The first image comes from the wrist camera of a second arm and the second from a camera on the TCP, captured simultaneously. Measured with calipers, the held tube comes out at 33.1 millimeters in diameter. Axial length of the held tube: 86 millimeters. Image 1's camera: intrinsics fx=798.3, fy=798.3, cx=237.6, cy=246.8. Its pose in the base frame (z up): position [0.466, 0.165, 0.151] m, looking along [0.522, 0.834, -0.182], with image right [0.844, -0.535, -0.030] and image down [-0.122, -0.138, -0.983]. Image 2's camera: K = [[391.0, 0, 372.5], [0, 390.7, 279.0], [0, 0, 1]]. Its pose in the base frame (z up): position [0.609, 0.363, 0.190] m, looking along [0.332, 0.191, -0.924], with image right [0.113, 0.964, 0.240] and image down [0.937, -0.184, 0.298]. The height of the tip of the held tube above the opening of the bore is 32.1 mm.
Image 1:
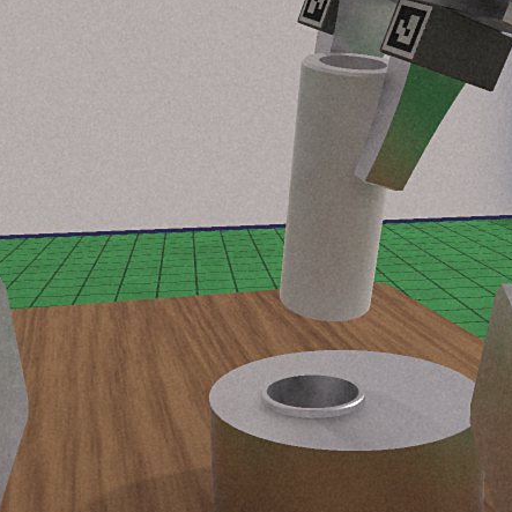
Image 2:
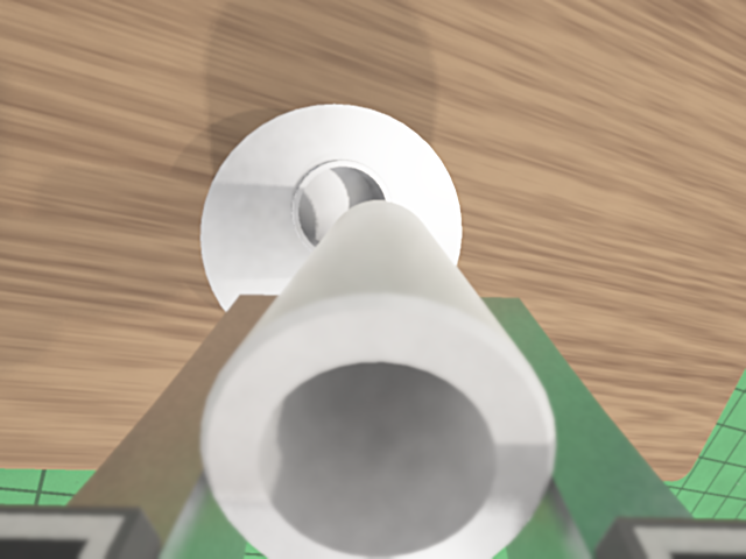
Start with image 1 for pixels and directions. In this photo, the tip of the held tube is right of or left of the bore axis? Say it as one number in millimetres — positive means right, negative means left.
4.8
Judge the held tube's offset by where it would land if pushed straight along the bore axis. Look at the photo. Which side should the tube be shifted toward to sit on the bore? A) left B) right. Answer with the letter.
A
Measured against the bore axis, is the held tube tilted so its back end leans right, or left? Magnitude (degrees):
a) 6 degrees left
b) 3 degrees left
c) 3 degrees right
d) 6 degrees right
d
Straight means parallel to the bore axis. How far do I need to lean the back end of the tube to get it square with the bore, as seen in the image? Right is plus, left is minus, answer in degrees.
-6°
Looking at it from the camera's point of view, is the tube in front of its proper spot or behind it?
behind
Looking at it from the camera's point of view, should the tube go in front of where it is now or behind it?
front
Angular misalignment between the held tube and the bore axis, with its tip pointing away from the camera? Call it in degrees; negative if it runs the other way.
14
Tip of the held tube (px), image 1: (324, 298)
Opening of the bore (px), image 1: (312, 390)
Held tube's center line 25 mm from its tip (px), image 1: (332, 236)
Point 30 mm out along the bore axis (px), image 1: (311, 310)
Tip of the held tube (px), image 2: (379, 255)
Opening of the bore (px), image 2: (344, 213)
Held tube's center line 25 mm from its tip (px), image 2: (378, 279)
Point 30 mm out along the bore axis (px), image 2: (361, 227)
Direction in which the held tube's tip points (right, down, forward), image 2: [0.02, -0.28, 0.96]
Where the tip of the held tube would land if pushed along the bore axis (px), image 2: (357, 235)
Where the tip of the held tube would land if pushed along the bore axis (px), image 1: (325, 382)
